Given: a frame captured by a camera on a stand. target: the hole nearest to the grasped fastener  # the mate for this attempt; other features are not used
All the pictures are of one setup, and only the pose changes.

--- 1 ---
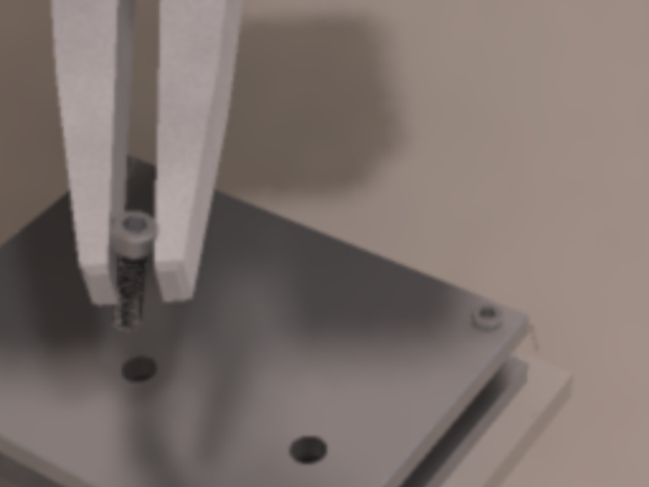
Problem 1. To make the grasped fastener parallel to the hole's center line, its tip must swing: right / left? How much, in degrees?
11° right

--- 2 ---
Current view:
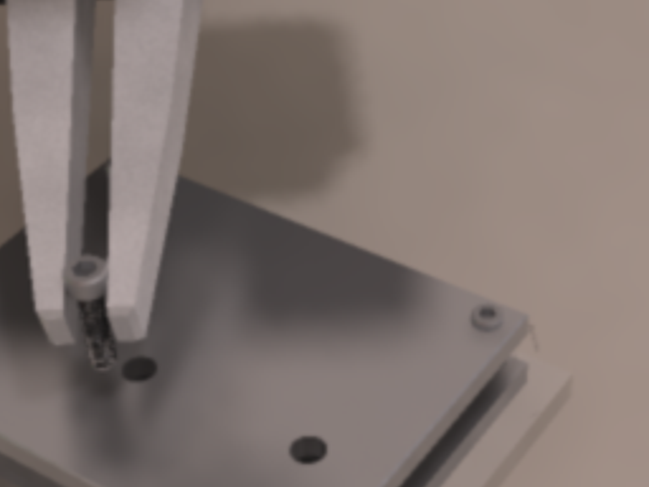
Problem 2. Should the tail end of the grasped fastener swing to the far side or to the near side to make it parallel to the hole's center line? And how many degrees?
0°
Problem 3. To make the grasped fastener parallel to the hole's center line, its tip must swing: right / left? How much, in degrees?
0°

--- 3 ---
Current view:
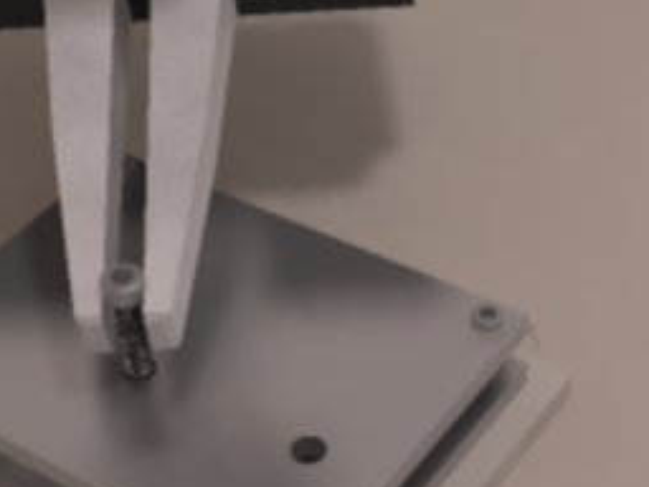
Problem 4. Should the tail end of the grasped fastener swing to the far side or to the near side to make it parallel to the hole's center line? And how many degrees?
0°
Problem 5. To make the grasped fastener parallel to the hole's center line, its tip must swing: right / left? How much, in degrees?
0°

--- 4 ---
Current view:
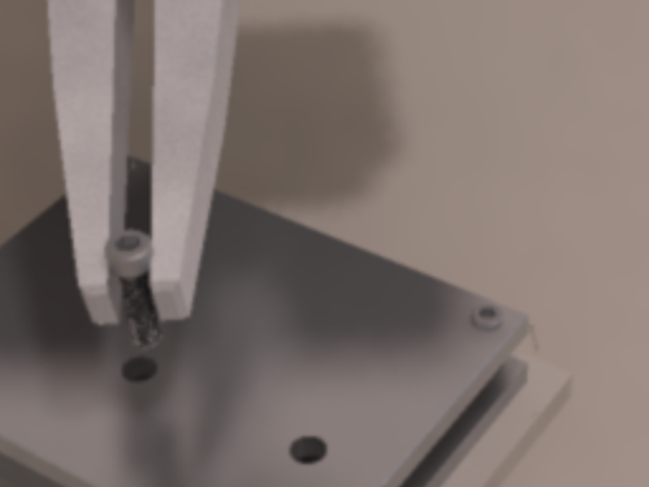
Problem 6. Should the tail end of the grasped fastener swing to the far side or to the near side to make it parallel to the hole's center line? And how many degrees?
1° to the far side
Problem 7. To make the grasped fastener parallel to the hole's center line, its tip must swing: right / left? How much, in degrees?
1° left

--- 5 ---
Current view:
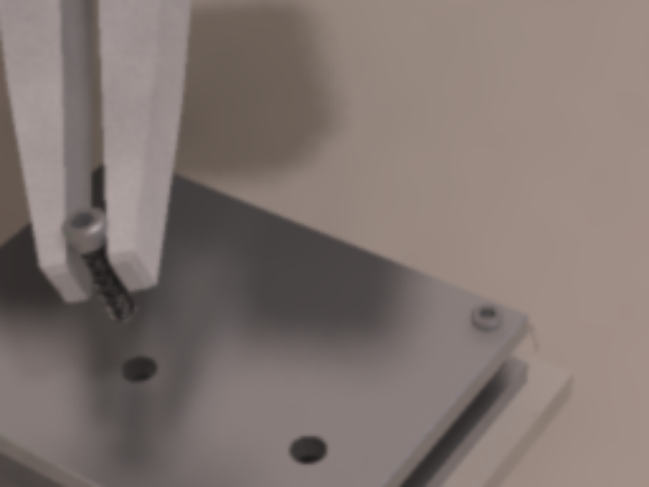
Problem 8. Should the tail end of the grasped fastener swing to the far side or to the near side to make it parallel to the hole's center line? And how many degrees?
3° to the near side
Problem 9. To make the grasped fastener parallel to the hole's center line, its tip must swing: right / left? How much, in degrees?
10° left

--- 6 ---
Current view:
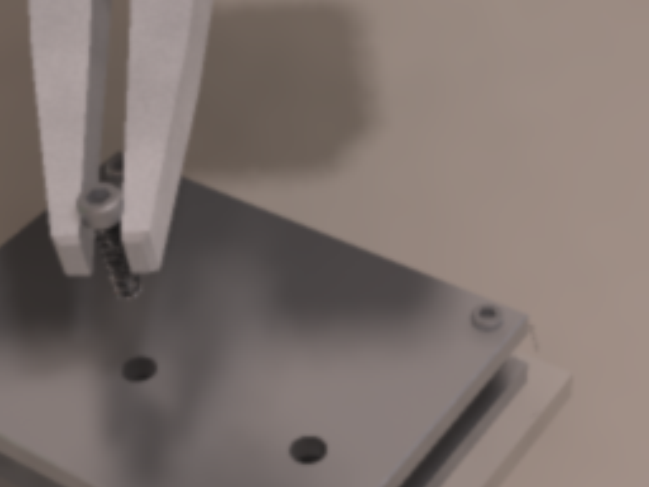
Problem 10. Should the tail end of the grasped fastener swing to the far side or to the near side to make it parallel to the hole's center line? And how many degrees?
1° to the far side
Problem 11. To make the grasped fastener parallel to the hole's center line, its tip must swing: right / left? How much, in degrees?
6° left

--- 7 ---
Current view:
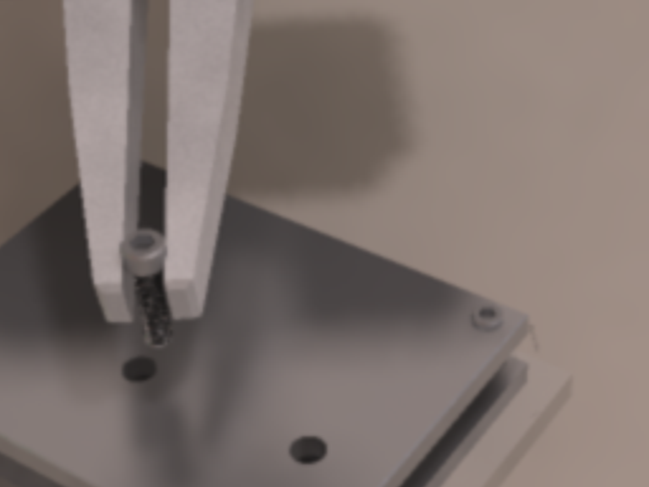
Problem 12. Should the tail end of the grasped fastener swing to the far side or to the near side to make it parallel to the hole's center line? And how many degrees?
0°
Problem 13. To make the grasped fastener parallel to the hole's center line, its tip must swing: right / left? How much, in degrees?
0°

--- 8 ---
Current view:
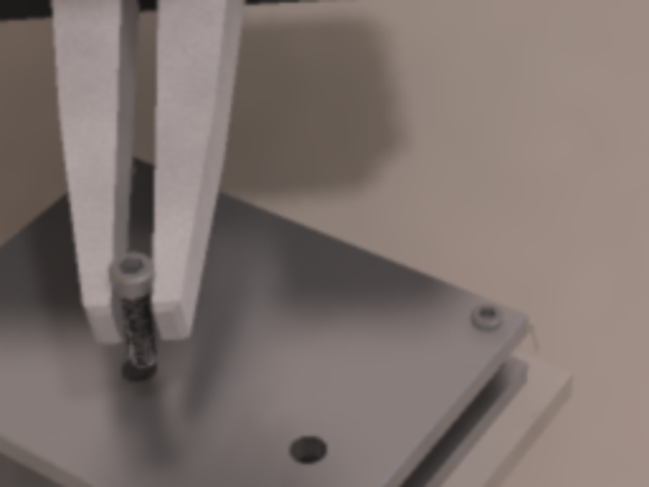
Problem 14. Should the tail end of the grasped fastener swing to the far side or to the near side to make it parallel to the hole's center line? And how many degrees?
1° to the far side
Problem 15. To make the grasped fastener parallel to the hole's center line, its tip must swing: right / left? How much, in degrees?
2° right
